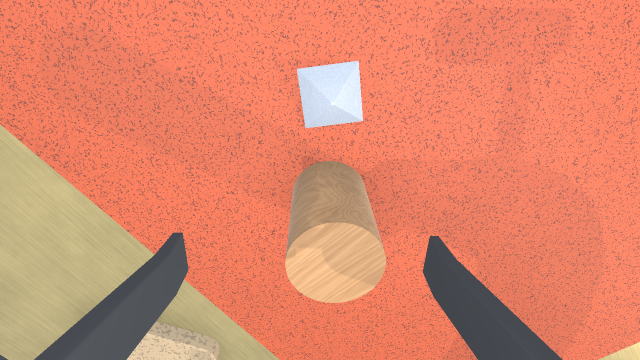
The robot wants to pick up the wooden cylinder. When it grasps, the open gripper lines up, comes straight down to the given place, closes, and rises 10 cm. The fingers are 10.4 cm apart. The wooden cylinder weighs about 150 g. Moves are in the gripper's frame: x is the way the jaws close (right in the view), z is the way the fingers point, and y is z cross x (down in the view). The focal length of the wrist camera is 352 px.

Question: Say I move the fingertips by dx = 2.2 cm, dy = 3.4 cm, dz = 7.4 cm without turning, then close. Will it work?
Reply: Yes.

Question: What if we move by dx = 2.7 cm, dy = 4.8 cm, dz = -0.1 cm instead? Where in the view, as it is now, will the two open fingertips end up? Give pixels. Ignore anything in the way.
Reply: (253, 334) and (464, 335)

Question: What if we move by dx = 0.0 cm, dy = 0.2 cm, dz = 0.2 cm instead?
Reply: (188, 251) and (423, 254)
